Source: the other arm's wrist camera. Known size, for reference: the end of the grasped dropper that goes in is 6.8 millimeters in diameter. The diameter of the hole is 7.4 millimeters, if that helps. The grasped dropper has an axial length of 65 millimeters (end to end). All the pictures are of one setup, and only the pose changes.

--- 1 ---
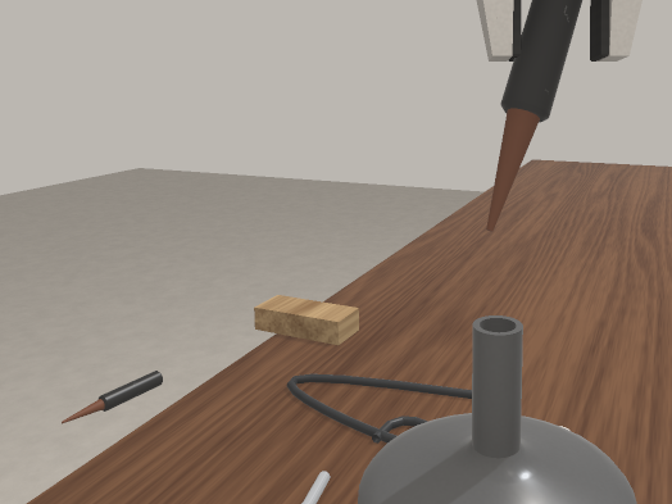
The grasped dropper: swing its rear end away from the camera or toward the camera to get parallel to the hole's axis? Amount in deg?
21.6 degrees toward
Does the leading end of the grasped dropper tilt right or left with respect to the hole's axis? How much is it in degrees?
15.4 degrees left
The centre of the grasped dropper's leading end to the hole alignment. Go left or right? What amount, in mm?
2 mm right
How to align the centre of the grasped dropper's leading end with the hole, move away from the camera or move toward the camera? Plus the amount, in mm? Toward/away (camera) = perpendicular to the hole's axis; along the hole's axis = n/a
0 mm
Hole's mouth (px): [497, 324]
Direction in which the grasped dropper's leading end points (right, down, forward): [-0.30, 0.93, -0.20]

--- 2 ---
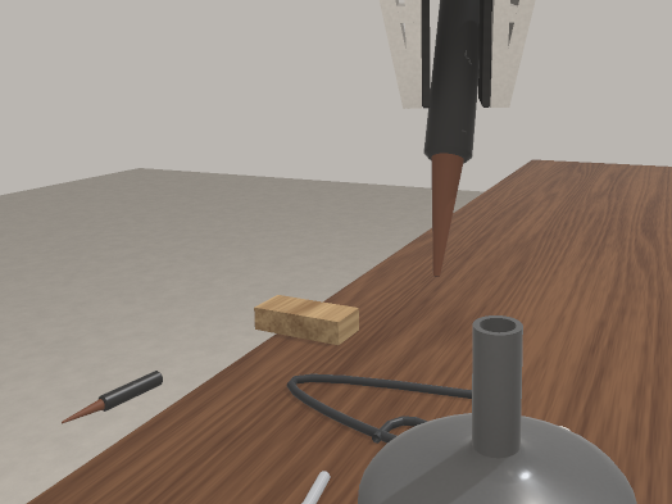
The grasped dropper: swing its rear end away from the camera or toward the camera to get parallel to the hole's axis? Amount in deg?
27.4 degrees toward
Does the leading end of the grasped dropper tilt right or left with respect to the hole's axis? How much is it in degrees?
4.0 degrees left
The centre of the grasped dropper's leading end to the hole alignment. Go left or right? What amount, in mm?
12 mm right
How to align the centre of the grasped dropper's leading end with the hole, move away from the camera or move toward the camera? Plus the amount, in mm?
1 mm away
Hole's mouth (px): [497, 324]
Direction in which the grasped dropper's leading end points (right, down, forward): [-0.09, 0.94, -0.33]
